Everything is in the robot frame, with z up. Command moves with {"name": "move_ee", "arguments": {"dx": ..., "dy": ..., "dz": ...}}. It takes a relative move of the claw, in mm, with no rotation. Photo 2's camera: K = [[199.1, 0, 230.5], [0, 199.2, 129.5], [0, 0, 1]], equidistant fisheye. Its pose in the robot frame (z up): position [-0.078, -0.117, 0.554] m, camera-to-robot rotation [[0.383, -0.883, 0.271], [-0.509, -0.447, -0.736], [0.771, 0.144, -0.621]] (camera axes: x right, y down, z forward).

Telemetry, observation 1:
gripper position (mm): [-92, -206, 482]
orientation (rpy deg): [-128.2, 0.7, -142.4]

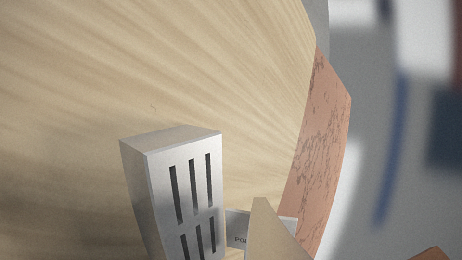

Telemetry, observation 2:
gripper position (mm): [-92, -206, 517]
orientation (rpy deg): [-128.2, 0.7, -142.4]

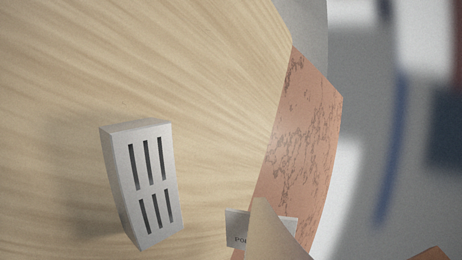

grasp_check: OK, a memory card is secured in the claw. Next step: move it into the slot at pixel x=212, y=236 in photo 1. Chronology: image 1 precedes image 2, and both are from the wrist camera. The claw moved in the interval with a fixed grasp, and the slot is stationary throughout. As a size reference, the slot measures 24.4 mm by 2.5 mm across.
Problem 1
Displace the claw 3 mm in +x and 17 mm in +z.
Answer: {"name": "move_ee", "arguments": {"dx": 3, "dy": 0, "dz": 17}}
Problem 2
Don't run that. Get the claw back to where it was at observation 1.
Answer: {"name": "move_ee", "arguments": {"dx": 0, "dy": 0, "dz": -35}}
